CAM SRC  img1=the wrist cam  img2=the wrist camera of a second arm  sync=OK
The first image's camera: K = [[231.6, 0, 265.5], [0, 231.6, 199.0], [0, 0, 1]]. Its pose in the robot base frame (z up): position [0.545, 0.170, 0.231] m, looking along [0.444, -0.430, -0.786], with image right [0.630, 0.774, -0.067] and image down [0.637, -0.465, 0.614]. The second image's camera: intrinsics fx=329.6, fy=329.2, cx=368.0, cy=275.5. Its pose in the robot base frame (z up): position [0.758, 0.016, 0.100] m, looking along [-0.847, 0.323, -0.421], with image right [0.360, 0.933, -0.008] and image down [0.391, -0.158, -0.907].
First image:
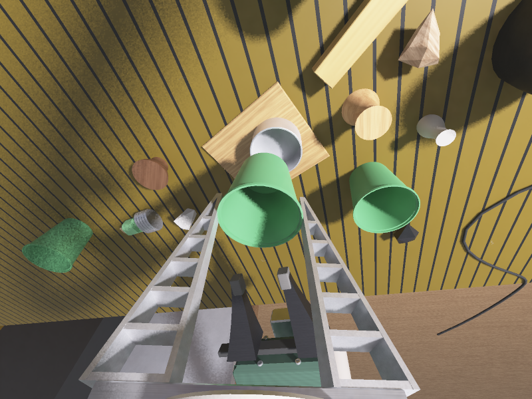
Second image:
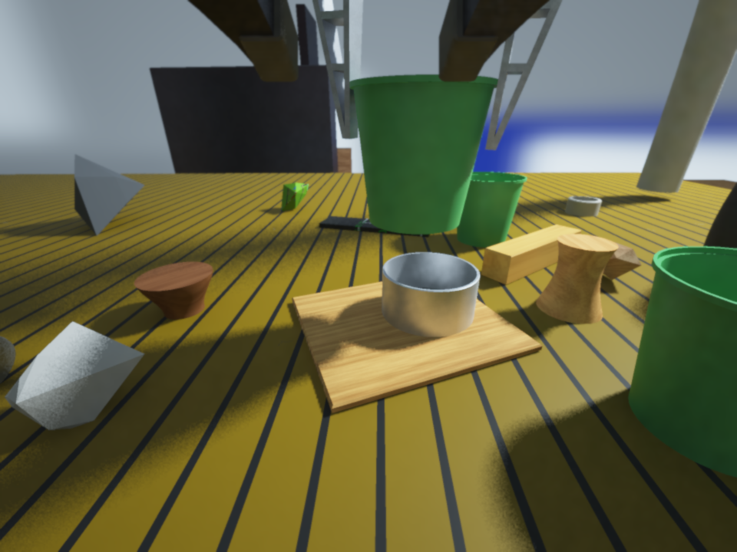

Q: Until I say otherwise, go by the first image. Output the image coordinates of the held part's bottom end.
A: (264, 174)
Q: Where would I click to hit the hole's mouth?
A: (275, 152)
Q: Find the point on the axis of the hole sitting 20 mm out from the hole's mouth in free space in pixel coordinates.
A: (275, 163)
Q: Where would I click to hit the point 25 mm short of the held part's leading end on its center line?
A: (262, 191)
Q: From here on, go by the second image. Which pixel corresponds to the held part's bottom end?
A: (413, 220)
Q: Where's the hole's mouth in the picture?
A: (430, 269)
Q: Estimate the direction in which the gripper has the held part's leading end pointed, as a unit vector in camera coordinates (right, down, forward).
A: [0.00, 0.90, 0.44]
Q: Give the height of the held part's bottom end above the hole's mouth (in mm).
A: 27.8
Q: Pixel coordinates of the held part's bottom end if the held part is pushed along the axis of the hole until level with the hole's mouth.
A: (411, 272)
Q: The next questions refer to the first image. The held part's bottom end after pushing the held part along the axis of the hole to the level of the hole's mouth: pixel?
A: (266, 159)
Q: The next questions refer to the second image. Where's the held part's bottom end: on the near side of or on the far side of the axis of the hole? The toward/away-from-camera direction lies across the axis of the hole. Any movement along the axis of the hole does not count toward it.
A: Near side
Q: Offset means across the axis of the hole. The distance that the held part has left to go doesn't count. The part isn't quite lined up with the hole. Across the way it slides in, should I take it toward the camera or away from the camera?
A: away
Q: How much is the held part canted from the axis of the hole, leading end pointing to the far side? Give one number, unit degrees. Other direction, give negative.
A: 1
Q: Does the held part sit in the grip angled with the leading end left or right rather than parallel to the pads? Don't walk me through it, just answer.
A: Right
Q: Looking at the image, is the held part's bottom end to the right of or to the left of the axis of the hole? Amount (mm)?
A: 9.7 mm left
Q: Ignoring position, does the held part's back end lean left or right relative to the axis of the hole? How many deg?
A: 1° right
